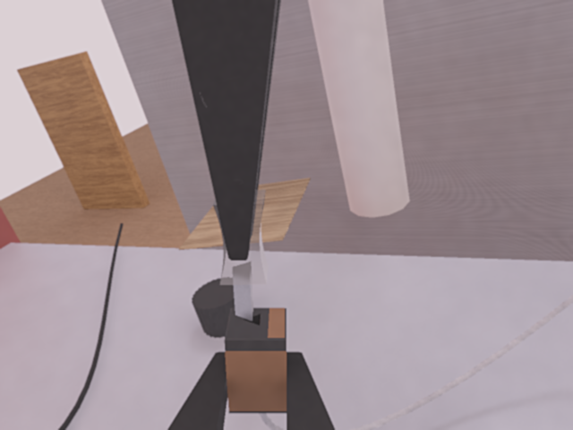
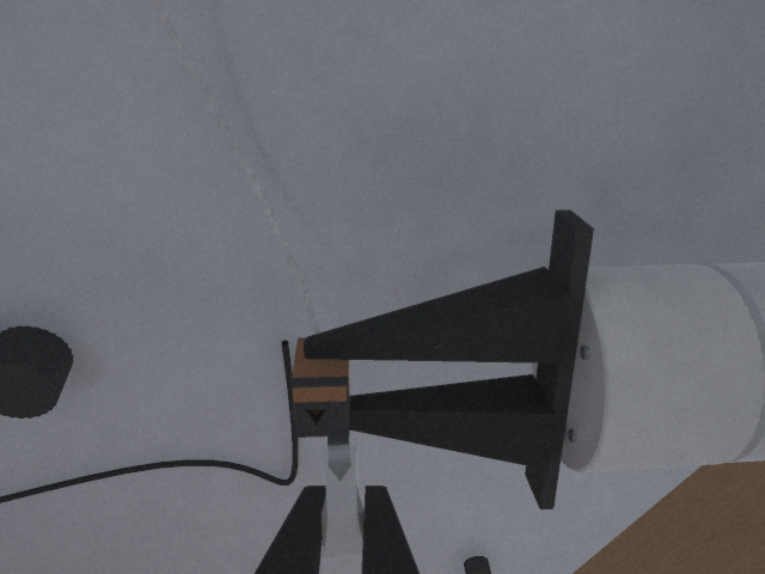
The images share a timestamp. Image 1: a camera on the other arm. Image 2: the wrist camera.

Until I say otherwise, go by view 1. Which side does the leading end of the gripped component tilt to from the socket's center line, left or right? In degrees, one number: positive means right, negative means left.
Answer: 1
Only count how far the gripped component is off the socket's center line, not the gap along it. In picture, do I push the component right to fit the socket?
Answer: Yes
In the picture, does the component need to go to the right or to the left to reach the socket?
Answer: It needs to go to the right.
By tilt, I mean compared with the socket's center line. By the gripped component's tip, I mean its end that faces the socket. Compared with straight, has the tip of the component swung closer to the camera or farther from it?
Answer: farther
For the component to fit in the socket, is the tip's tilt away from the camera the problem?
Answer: Yes
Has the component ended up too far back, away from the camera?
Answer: No
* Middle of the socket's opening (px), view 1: (254,319)
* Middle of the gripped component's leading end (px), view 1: (247,315)
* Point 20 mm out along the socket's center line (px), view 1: (252,270)
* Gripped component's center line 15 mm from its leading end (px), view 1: (244,277)
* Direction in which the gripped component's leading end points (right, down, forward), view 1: [0.01, 0.90, 0.43]
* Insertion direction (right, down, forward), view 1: [0.00, 0.92, 0.39]
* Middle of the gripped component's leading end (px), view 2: (337,431)
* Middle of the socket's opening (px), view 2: (315,414)
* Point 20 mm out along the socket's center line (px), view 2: (312,454)
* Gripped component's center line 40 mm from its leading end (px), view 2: (343,525)
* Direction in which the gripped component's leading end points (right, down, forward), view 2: [-0.10, -0.41, 0.91]
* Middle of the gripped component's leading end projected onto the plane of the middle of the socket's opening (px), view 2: (337,418)
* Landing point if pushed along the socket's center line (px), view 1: (247,331)
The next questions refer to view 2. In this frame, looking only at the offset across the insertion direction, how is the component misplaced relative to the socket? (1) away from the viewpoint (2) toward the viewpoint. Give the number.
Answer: 1
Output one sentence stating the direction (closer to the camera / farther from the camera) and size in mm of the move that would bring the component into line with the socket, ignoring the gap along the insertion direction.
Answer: Move it 1 mm closer to the camera.
